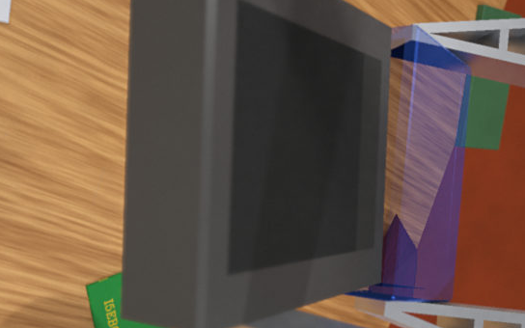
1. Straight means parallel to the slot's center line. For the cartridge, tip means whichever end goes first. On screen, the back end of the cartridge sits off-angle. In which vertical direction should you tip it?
Up
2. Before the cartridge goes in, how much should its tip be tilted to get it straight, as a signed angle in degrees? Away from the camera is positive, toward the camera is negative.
-8°
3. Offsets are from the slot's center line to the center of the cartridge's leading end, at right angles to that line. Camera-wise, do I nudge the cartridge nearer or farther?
farther
